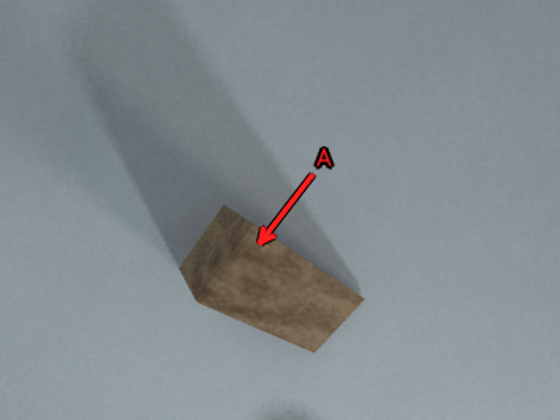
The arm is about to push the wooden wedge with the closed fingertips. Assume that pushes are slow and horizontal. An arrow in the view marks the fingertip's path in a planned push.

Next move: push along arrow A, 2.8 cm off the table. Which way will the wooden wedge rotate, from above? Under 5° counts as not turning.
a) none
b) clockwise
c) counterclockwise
c
